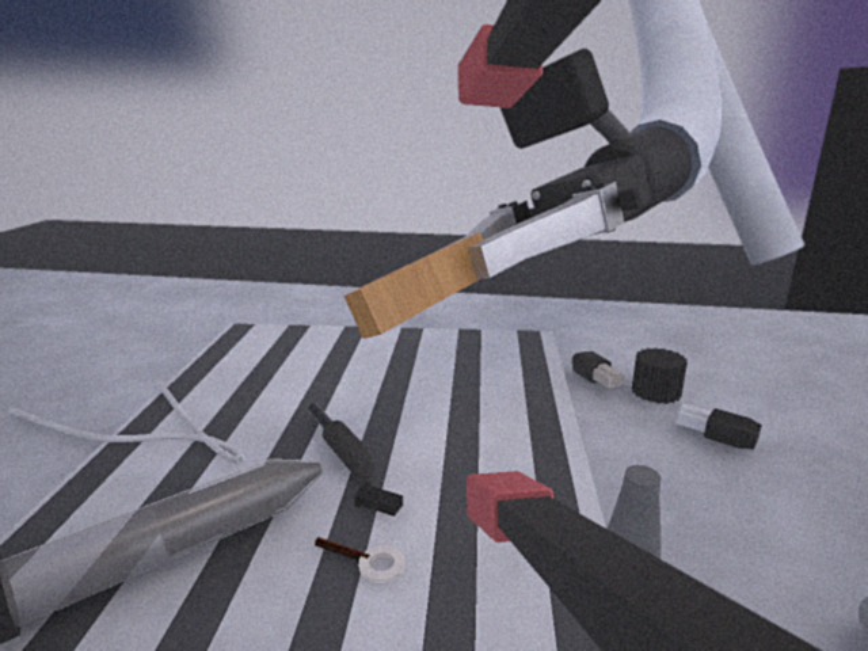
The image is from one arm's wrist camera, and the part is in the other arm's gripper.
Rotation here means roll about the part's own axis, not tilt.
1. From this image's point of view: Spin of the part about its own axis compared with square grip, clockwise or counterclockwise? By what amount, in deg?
counterclockwise, 9°
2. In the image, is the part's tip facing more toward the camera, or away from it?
toward
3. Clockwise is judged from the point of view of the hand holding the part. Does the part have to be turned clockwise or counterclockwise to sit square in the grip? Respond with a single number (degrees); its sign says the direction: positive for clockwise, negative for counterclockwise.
-9
